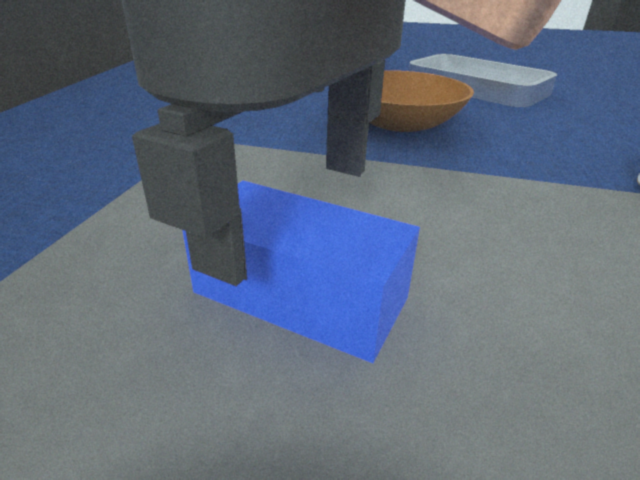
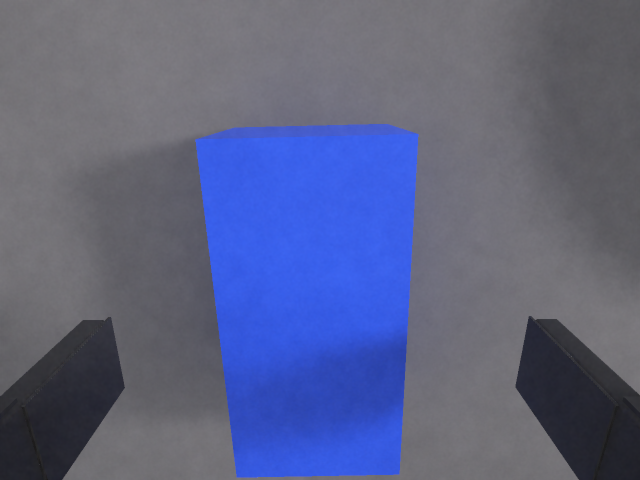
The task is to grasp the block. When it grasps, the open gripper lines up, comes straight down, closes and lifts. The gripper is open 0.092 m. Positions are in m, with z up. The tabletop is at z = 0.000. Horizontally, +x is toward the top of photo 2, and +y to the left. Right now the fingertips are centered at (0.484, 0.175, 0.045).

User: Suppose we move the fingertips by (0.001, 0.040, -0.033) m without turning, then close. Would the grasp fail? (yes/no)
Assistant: yes

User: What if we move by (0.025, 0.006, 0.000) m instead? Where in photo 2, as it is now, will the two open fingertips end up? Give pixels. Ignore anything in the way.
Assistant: (70, 249) and (513, 248)

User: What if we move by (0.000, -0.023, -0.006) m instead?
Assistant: (226, 338) and (605, 337)

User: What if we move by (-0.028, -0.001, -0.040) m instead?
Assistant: (189, 355) and (456, 354)

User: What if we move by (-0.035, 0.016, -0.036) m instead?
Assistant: (139, 378) and (408, 377)

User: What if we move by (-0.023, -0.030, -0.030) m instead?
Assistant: (270, 360) and (558, 359)

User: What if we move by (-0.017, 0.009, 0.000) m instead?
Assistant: (92, 412) and (473, 411)

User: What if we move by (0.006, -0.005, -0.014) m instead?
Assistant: (161, 299) and (520, 299)

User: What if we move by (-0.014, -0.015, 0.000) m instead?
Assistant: (189, 403) and (573, 402)
